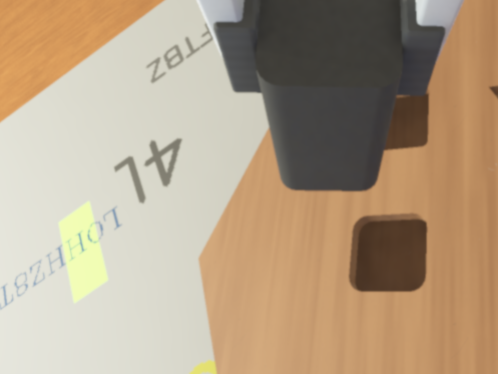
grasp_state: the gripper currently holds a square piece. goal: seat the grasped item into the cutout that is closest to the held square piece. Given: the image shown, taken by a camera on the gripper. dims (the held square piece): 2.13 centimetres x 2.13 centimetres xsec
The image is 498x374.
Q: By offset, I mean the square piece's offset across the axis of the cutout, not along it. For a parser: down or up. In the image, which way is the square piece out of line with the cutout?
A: up
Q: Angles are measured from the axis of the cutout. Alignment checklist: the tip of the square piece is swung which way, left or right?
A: left
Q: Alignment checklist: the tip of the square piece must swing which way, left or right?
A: right
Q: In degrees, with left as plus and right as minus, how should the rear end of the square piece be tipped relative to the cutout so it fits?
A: +23°
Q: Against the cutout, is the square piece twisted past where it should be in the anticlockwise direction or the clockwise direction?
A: anticlockwise
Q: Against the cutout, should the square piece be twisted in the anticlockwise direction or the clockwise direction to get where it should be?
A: clockwise
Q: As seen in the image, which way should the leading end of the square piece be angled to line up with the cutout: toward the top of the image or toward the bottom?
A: bottom
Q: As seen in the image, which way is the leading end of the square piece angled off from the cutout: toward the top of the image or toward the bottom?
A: top
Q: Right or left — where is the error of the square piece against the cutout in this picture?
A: Right
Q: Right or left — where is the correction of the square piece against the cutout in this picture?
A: Left
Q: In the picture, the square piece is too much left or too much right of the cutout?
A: Too much right
